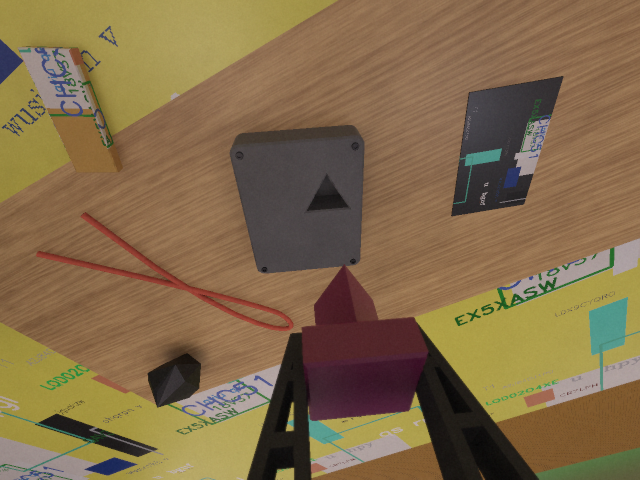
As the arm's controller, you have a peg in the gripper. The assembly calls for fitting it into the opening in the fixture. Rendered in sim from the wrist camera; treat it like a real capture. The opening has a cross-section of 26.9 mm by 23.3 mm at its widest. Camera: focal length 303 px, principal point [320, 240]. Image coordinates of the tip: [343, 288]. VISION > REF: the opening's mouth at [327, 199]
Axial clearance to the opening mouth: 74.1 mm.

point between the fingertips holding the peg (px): [353, 337]
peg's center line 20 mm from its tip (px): [351, 327]
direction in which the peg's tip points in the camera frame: [-0.08, -0.60, 0.80]
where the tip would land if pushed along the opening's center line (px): [326, 201]
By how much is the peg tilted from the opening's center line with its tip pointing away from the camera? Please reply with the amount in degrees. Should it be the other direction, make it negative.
0
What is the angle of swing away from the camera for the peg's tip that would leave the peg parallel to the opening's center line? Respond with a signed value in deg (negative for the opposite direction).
0
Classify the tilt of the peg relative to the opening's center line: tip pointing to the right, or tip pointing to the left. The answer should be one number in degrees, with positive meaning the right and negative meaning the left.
0
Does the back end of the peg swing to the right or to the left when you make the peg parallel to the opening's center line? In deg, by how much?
0 degrees
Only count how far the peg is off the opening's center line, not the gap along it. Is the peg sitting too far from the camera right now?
Yes
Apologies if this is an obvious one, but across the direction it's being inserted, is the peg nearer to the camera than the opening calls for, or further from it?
further
